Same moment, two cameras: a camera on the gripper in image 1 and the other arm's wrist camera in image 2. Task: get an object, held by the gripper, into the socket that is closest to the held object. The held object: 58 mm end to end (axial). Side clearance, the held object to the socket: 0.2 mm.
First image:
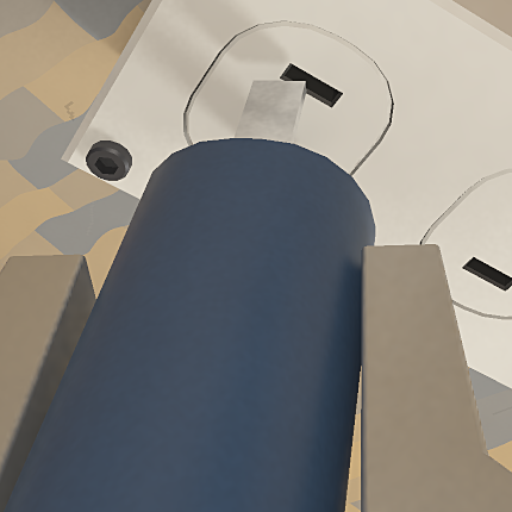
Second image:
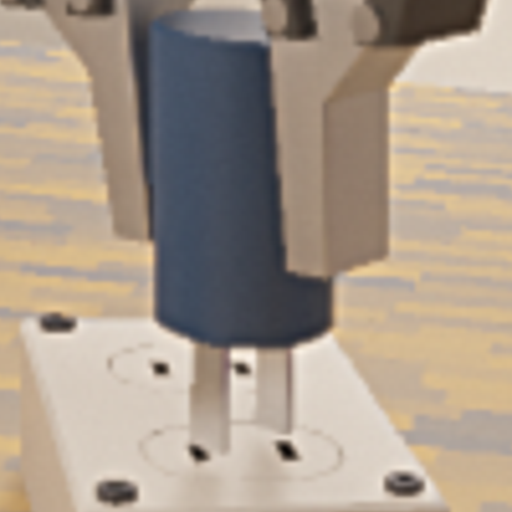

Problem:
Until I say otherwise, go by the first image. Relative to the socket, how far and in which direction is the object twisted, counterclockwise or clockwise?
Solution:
It's twisted 35° counterclockwise.
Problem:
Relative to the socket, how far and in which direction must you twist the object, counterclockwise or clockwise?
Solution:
Twist it 35° clockwise.
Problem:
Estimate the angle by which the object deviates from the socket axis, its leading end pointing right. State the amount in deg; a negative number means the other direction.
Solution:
-1
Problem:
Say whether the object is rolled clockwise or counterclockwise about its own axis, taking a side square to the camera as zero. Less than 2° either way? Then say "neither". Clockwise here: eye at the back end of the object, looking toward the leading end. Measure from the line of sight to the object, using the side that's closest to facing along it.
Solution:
Counterclockwise
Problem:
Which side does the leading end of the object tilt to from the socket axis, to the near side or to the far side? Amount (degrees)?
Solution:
1° to the far side
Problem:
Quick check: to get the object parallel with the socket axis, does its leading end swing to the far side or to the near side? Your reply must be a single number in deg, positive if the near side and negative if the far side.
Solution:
1
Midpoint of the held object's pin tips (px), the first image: (285, 126)
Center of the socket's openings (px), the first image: (286, 119)
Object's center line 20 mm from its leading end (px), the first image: (255, 239)
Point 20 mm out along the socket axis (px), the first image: (254, 230)
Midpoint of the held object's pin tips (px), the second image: (242, 440)
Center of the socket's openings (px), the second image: (243, 451)
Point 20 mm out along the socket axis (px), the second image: (248, 317)
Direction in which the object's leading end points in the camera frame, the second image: [-0.08, 0.91, 0.42]
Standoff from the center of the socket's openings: 1.7 mm
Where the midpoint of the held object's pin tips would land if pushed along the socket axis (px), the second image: (241, 451)
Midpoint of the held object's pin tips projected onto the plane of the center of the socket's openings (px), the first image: (287, 118)
